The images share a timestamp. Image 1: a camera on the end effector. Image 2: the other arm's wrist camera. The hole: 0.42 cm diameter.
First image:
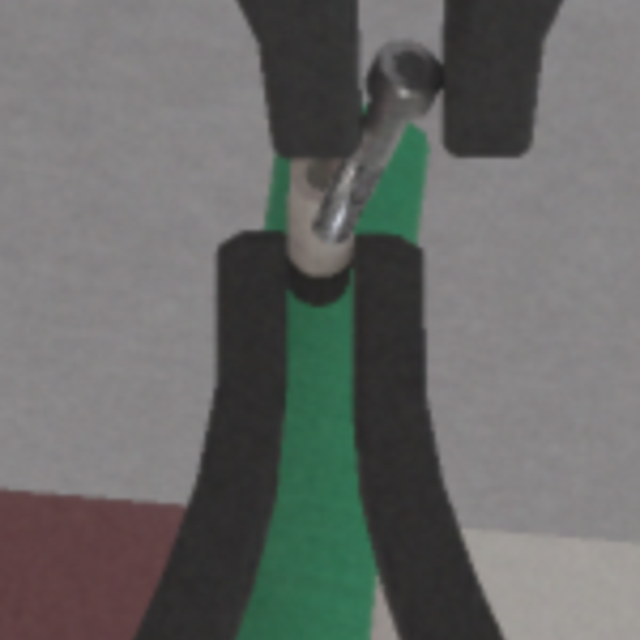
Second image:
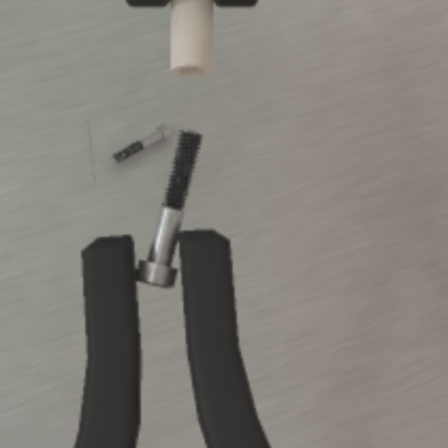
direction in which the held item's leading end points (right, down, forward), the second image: [0.24, -0.97, 0.05]

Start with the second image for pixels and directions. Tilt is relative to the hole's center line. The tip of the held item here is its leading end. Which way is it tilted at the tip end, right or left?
right

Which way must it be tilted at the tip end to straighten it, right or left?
left

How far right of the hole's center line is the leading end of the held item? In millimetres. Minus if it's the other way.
0.0
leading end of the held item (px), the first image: (330, 228)
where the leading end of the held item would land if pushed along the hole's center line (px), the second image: (191, 43)
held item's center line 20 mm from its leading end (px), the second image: (160, 257)

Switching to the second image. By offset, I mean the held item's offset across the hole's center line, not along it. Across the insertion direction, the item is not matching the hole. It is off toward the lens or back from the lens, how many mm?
Toward the lens, 14.5 mm.

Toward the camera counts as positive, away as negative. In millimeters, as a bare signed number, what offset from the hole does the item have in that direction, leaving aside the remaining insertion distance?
14.5

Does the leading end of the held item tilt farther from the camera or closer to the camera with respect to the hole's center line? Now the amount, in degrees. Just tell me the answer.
closer, 6 degrees
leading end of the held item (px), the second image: (191, 132)
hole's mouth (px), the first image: (325, 173)
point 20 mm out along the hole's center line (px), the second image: (191, 185)
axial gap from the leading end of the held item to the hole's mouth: 14.5 mm
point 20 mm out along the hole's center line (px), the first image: (332, 64)
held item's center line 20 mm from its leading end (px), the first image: (395, 98)
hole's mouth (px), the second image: (191, 71)
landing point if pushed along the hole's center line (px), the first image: (325, 298)

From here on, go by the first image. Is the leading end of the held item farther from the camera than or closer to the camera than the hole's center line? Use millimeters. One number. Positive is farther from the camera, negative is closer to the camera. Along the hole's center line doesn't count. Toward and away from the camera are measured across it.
-14.5

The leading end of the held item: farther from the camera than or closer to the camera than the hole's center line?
closer
